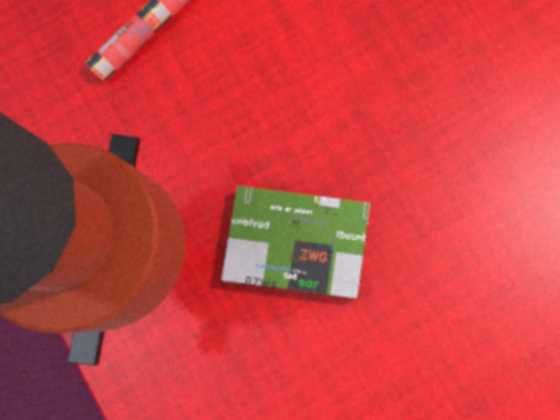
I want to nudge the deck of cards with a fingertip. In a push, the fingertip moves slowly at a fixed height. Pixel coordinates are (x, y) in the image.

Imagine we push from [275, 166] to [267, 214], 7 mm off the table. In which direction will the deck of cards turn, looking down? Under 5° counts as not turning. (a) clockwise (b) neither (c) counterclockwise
c
